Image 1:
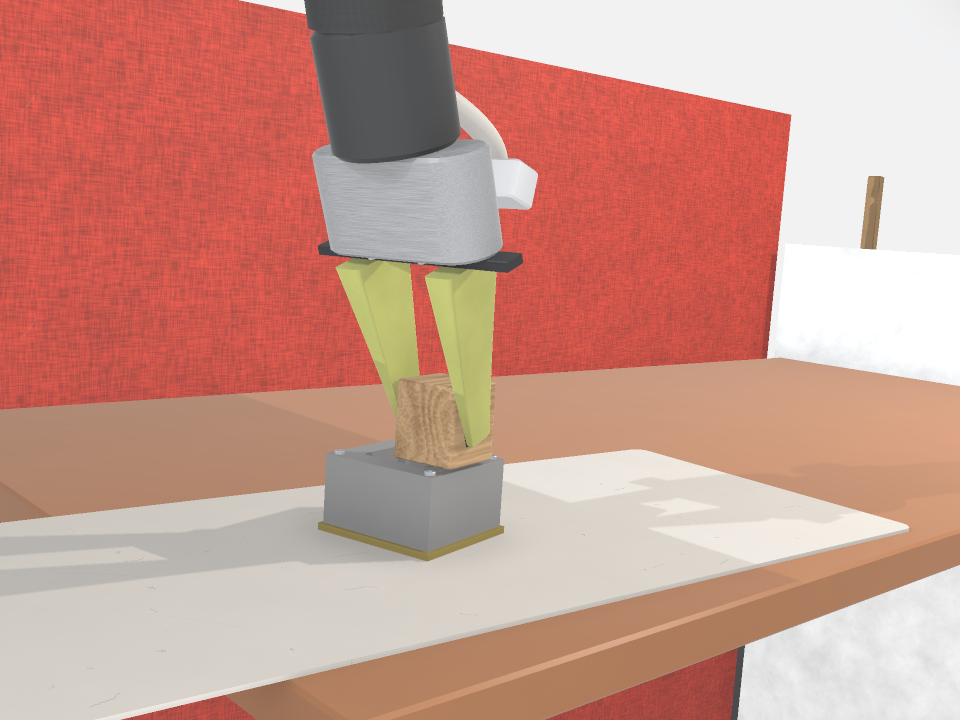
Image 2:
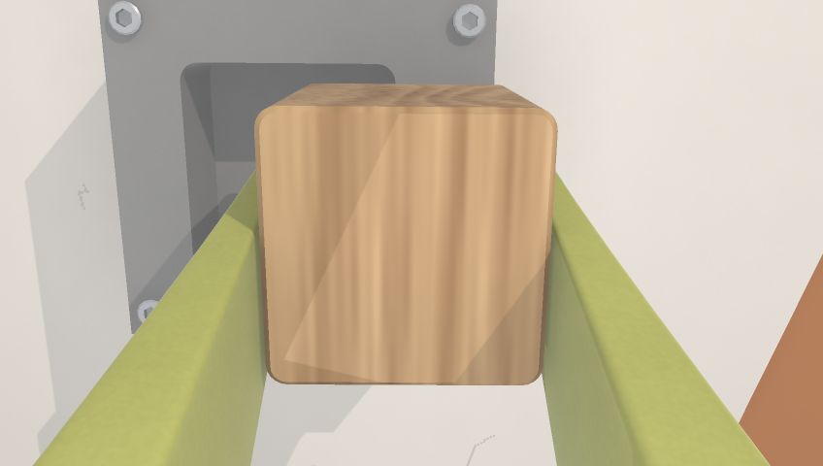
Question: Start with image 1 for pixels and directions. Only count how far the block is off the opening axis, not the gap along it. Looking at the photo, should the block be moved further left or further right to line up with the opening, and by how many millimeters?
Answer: Further left, 17.4 mm

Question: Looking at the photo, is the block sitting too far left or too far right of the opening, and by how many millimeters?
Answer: Too far right, 17.4 mm

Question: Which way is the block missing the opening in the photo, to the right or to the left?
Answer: It's missing it to the right.

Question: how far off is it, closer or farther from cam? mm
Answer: closer, 16.9 mm
